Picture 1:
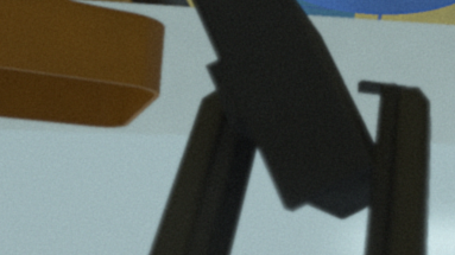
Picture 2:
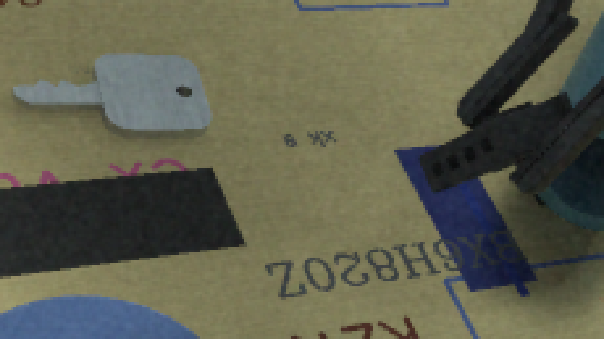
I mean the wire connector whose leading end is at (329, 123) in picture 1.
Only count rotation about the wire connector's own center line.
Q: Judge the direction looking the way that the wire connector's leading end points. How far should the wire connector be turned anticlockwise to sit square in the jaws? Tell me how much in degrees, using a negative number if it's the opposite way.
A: -27
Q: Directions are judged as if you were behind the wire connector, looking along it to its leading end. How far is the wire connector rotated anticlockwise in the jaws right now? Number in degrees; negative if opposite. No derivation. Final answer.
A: 27
